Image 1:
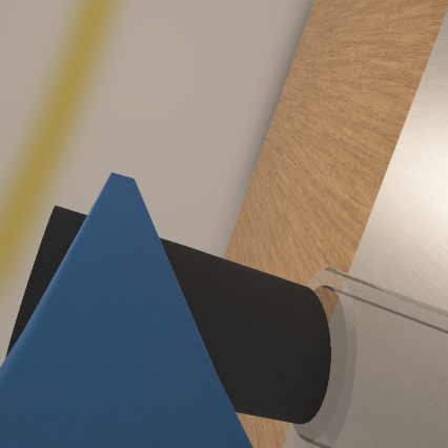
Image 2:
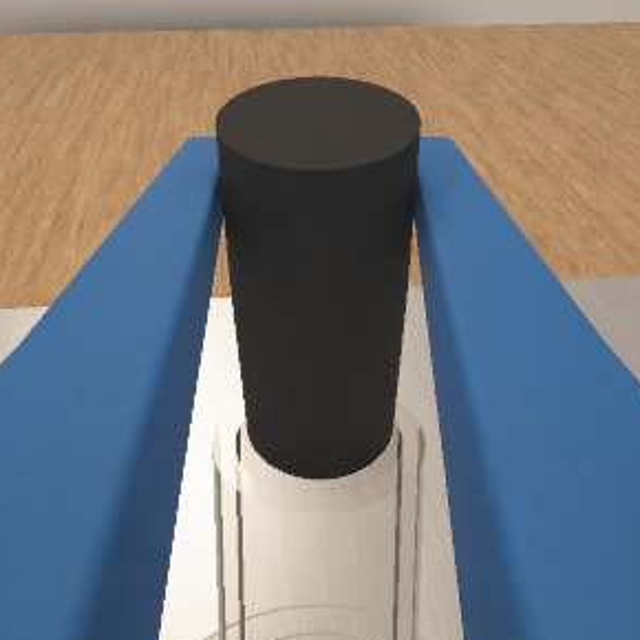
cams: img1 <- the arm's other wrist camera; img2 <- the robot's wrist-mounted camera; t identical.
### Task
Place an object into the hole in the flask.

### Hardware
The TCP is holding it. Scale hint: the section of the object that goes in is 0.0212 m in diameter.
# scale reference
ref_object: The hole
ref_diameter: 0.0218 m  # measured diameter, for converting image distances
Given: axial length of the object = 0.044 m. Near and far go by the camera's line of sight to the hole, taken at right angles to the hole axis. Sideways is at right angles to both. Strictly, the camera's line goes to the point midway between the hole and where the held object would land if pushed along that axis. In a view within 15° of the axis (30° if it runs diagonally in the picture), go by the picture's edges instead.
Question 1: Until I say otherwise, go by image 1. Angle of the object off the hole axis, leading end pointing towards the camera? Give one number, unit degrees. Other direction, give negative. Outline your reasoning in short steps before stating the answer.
If it were straight, the object would be seen about 70° from end-on
It's seen about 62° from end-on
Its rear end leans 70 - 62 = 8° nearer to the camera, so its leading end points further from the camera
Answer: -8
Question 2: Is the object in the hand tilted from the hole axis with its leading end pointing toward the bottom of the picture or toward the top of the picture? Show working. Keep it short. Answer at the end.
Leading end at (298, 349)
30 mm back along its center line: (118, 301)
If it were straight, that would be at (122, 280)
The difference has a component of 20.8 px toward the bottom of the picture
At about 6.9 px/mm, that's 20.8 / 6.9 = 3.0 mm
Its rear end leans asin(3.0 / 30) = 6° that way, so its leading end points toward the top of the picture
Answer: Up
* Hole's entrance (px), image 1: (314, 357)
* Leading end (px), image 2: (320, 420)
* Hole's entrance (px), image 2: (318, 438)
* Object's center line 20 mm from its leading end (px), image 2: (319, 295)
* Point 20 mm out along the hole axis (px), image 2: (319, 299)
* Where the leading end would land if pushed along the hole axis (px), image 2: (320, 438)
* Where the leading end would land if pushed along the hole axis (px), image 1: (314, 356)
